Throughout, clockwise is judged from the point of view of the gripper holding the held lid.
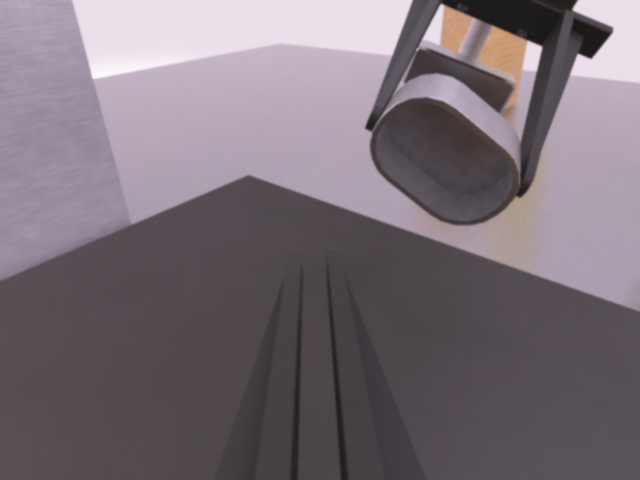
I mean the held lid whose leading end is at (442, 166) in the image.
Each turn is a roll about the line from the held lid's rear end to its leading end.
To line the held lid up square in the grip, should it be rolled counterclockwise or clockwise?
clockwise
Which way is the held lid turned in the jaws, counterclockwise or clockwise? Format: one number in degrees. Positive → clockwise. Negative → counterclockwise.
-16
